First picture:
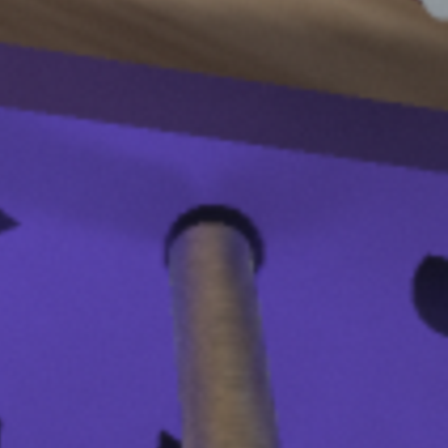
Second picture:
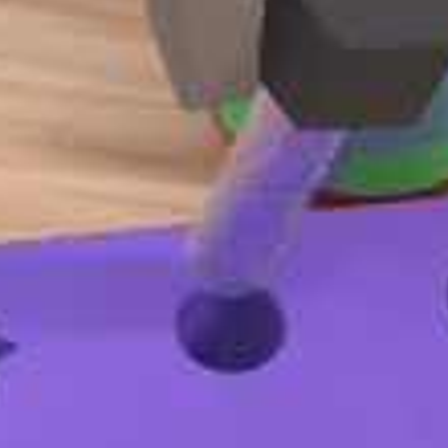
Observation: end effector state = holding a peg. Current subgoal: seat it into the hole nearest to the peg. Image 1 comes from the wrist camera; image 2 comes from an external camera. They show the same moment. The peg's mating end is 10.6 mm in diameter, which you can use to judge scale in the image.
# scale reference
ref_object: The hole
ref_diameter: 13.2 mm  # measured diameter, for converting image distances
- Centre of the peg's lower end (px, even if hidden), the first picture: x=209, y=257
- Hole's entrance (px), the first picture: x=213, y=252
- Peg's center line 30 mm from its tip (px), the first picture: x=226, y=401
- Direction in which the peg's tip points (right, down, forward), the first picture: [-0.08, -0.58, 0.81]
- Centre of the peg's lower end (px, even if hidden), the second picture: x=226, y=258
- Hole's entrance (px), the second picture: x=230, y=324
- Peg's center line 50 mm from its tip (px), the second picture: x=317, y=81
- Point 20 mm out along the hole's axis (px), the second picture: x=239, y=232
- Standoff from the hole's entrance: 10 mm
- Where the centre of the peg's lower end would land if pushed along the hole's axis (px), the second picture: x=222, y=305
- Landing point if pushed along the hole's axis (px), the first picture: x=212, y=231
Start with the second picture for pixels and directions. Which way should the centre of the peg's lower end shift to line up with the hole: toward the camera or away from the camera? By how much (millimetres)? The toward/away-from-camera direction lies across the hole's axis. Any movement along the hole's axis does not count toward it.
Toward, 3 mm
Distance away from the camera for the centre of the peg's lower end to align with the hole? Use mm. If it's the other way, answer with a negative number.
-3
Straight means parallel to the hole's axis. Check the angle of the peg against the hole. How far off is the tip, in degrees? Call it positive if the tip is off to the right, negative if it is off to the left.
-9.2°
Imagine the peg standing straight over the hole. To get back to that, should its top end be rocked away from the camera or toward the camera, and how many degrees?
Away from the camera, 10.2 degrees.
